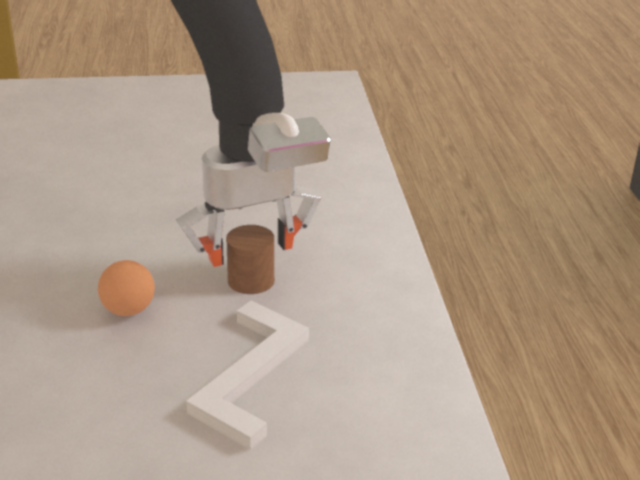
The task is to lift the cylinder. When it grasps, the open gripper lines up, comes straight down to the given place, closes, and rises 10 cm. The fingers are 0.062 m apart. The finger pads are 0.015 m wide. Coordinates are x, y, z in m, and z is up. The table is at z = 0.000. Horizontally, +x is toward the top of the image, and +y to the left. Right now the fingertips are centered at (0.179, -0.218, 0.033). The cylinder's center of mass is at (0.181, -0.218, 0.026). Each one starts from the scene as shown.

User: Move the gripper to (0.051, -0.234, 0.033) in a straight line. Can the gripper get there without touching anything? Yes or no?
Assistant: Yes

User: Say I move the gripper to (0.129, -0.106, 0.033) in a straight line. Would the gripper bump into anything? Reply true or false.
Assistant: true

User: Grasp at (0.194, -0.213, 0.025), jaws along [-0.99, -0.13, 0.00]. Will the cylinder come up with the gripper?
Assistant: No
